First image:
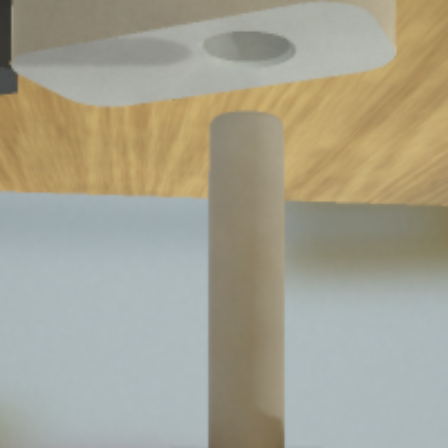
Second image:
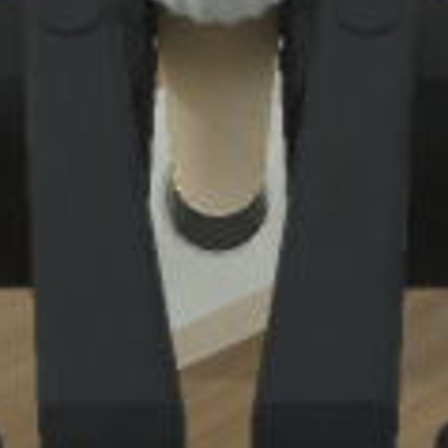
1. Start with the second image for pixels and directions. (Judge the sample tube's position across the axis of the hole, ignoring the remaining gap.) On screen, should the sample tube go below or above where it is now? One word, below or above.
below

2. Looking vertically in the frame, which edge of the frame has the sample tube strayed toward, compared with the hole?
The top edge
